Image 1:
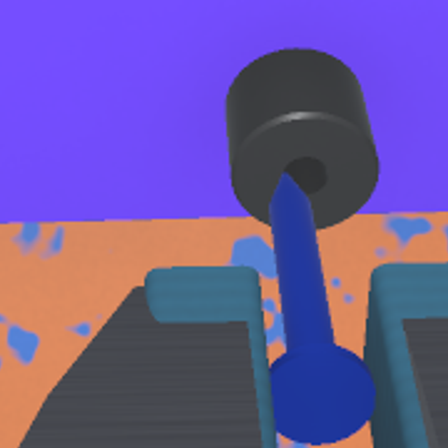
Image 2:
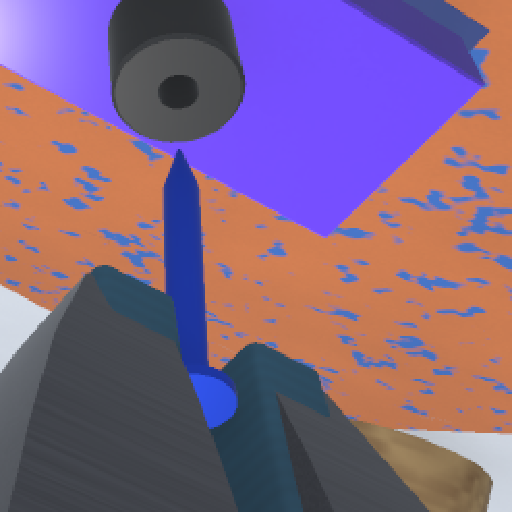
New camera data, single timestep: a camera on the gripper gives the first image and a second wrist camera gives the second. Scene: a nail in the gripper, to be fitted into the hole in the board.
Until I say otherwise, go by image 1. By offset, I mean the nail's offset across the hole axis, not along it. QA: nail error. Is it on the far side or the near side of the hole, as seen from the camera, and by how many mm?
Near side, 3.7 mm
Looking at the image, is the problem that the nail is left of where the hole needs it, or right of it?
It's left of it.
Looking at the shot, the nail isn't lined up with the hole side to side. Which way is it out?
Left
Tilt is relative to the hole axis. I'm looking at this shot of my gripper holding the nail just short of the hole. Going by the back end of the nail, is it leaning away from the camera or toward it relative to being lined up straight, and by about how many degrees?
Toward the camera, 6.3°
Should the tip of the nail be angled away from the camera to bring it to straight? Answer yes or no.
no
